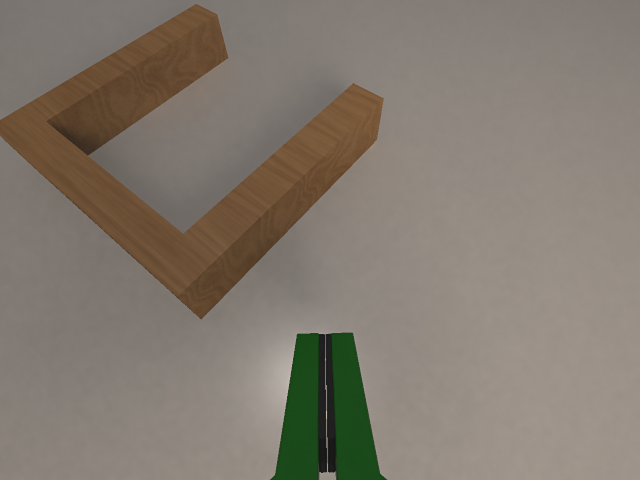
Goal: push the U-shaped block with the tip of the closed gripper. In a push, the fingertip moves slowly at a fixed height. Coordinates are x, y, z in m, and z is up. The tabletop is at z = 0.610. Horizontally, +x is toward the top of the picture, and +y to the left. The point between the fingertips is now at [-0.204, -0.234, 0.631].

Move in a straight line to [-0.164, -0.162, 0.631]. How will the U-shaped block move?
It slides, and turns clockwise by about 15° (seen from above).
